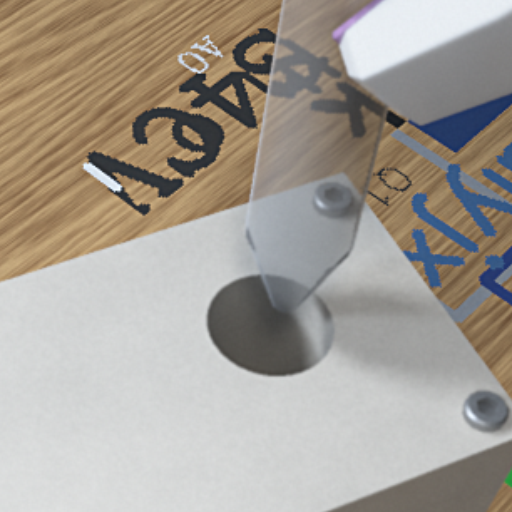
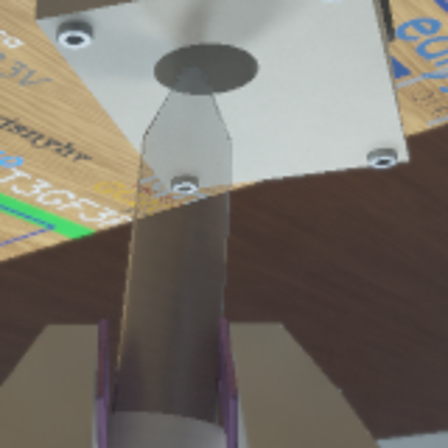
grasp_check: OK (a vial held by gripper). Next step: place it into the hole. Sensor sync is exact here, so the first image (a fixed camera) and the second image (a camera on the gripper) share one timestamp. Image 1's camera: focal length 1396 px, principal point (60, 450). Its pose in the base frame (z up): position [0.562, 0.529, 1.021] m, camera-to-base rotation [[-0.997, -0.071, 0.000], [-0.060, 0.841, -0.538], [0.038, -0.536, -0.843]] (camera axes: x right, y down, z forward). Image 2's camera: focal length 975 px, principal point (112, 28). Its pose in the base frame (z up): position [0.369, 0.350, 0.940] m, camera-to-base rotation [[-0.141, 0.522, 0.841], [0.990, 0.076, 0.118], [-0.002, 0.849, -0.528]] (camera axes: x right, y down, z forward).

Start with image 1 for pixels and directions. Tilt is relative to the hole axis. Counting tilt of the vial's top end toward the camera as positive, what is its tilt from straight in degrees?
-6.1°
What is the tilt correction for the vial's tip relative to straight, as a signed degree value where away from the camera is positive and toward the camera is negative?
+6.1°
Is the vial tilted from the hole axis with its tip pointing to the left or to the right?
right
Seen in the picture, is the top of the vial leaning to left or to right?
left
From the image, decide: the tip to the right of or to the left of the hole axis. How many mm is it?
right, 1.4 mm
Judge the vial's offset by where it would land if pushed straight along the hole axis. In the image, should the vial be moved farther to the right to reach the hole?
No
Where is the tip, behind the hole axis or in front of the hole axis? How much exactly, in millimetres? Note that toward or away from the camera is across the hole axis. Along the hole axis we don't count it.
behind, 3.4 mm
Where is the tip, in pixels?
(285, 303)
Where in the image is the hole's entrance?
(270, 324)
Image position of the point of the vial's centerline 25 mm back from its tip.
(310, 180)
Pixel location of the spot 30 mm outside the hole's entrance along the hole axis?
(305, 193)
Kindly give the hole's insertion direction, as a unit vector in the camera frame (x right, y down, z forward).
[-0.04, 0.54, 0.84]
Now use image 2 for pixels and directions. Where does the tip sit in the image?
(193, 72)
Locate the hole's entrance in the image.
(206, 70)
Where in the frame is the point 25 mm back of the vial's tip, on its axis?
(183, 194)
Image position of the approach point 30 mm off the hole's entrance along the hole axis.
(214, 217)
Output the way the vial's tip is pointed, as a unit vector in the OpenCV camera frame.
[0.12, -0.85, 0.52]
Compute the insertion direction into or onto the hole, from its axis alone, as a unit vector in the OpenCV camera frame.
[0.00, -0.85, 0.53]
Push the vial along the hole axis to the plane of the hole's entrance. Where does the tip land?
(193, 64)
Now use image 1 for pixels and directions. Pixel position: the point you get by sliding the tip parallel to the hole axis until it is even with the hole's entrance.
(283, 310)
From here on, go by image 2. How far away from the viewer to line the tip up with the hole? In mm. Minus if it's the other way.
+2.8
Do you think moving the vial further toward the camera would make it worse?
Yes
